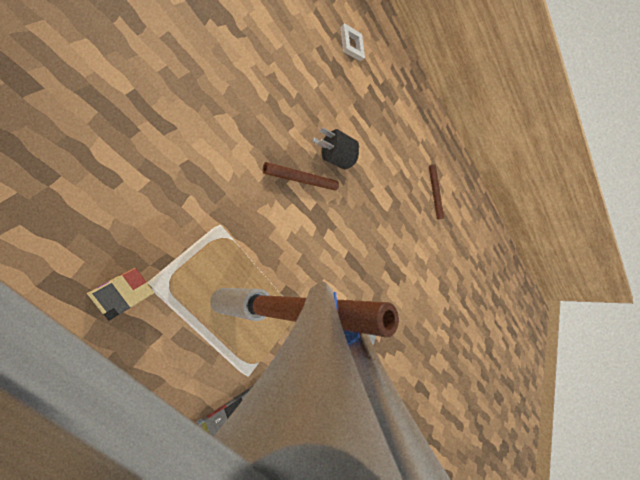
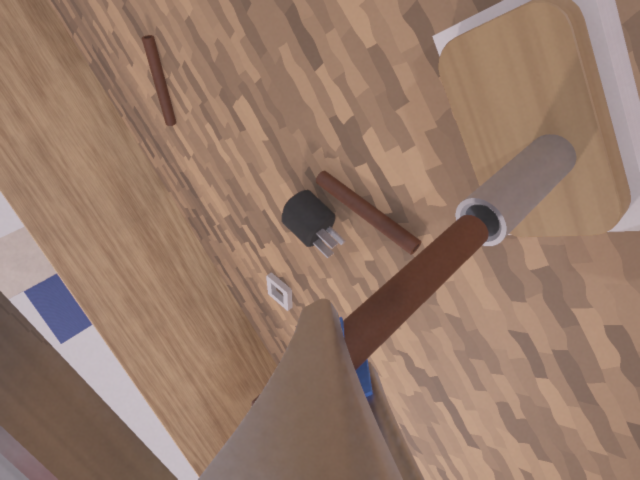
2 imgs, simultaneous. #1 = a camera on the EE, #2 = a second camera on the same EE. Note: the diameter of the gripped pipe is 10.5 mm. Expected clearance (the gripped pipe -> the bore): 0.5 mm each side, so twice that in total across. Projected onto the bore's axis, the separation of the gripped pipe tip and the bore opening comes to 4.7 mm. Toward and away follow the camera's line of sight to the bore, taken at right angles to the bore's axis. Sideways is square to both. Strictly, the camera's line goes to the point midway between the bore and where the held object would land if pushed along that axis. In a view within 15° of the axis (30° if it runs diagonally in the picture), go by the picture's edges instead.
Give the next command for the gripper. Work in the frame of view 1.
It's lined up and straight, so slide it straight in.
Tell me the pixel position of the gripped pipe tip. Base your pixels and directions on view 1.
(262, 305)
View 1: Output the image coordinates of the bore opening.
(258, 304)
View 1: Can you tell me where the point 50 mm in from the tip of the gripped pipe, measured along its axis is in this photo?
(323, 312)
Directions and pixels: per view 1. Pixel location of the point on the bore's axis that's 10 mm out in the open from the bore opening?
(267, 305)
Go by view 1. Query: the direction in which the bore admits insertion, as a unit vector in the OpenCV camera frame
[-0.64, 0.12, 0.76]
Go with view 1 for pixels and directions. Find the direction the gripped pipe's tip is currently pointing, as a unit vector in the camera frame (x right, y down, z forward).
[-0.64, 0.12, 0.76]
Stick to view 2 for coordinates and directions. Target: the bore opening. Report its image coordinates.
(479, 222)
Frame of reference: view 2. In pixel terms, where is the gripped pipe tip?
(472, 230)
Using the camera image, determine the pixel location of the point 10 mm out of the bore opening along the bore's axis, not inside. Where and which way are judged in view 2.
(462, 238)
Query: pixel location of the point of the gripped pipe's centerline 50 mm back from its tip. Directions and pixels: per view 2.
(364, 330)
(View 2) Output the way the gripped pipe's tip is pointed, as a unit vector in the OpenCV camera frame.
[0.70, -0.50, 0.51]
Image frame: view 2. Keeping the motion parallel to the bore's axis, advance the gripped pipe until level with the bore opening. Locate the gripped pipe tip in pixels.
(480, 222)
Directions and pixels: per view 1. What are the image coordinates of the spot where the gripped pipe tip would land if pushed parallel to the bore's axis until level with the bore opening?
(258, 304)
